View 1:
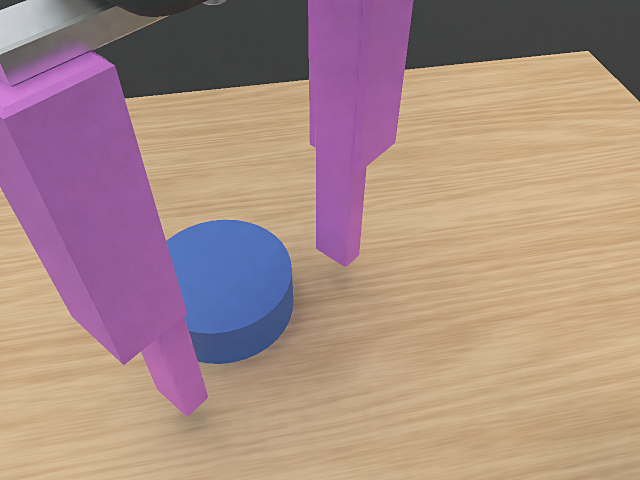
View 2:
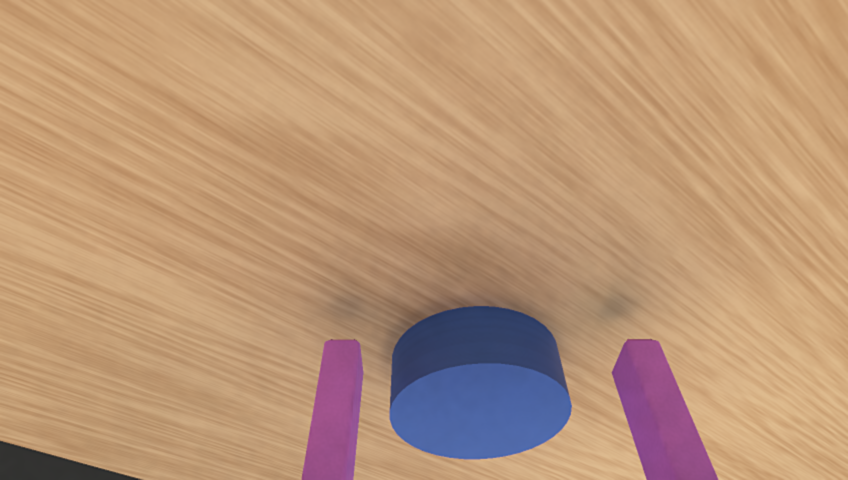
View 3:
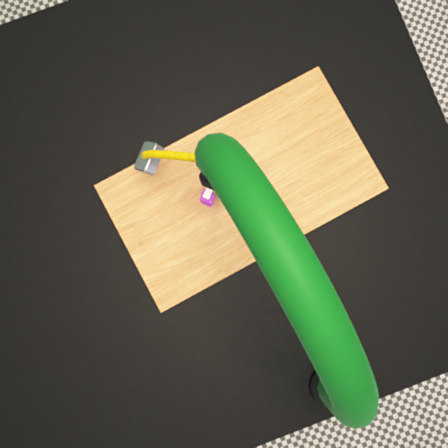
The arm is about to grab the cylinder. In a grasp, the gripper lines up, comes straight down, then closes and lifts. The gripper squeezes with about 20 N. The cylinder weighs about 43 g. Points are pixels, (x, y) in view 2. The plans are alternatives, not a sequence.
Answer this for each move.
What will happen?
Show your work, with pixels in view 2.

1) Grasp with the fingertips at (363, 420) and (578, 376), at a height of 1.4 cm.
Way in: clear.
The fingers overlap it by 0.6 cm from their tips.
Width at the pads: 5.4 cm
Once gripped, the pads press on it head-on.
Weight: about 43 g
Center of mass: (477, 387), 0.1 cm horizontally from the middle of where it's gripped
The pads can hold that.
Answer: It's held firmly, and lifts cleanly.

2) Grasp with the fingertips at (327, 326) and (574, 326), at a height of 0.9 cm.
Way in: clear.
The fingers overlap it by 1.2 cm from their tips.
They only catch its edge, so the first finger pushes it aside.
Answer: A finger catches its edge, and pushes it aside.
